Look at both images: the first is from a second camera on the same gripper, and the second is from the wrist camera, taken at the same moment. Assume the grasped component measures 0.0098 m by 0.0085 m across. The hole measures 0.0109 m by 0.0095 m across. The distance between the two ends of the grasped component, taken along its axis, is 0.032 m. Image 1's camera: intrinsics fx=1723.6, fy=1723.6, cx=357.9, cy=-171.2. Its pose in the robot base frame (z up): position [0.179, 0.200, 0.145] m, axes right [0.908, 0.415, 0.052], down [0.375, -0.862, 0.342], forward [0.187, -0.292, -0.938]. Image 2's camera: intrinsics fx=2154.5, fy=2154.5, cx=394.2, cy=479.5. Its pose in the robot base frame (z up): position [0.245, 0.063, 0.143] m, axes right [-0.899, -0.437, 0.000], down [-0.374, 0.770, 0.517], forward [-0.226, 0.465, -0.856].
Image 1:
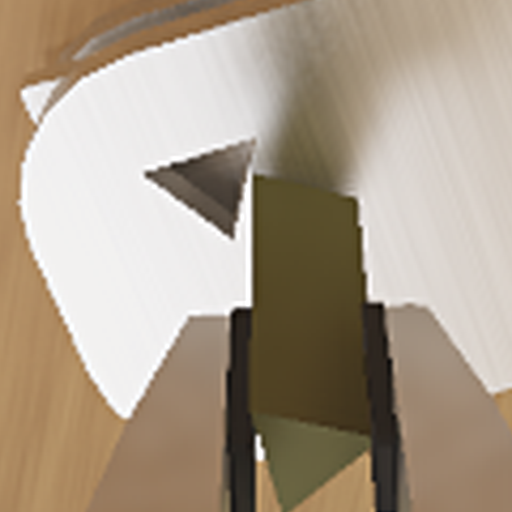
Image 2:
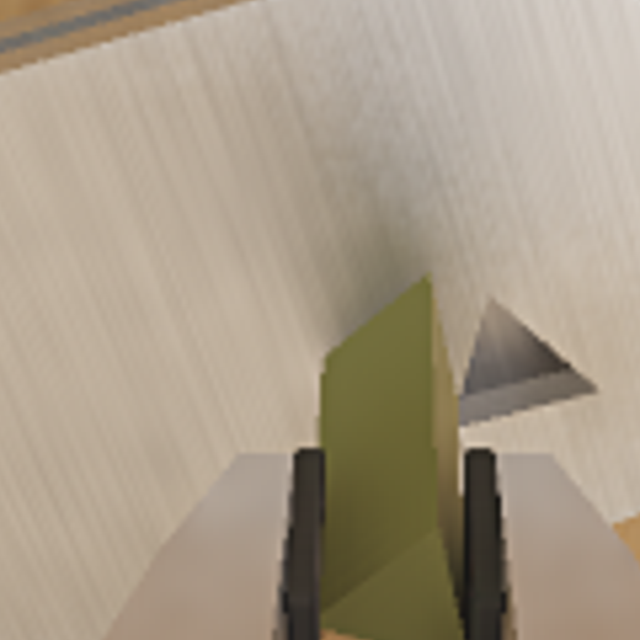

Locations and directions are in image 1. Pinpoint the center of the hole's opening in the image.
(209, 184)

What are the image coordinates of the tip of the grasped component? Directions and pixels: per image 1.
(296, 212)

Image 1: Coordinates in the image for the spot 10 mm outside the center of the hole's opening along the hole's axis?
(206, 248)

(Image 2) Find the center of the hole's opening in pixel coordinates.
(513, 372)

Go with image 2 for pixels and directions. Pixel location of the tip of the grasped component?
(403, 342)

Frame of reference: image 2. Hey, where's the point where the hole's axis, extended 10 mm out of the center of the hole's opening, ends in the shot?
(520, 445)

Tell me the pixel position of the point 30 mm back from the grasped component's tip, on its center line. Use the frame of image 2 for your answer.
(405, 590)

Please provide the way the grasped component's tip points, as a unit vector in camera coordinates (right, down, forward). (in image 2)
[0.00, -0.52, 0.86]

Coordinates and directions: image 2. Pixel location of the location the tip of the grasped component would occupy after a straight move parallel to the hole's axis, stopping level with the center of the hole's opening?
(403, 337)

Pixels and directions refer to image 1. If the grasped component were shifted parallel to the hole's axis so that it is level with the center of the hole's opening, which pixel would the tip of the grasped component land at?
(296, 206)

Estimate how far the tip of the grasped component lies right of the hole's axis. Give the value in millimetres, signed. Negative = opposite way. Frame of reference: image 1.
7.7

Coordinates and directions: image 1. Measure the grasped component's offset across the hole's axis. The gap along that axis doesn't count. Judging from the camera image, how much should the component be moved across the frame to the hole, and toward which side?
7.7 mm toward the left

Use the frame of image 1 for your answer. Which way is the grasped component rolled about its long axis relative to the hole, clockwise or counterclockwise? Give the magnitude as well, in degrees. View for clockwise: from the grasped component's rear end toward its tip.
clockwise, 35.0 degrees

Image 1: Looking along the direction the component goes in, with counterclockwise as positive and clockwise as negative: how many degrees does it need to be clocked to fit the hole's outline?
35.0°

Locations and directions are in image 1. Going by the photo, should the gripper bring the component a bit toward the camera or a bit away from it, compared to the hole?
A bit toward the camera, 2.3 mm.

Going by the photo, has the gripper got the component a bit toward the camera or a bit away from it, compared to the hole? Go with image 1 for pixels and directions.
A bit away from the camera, 2.3 mm.
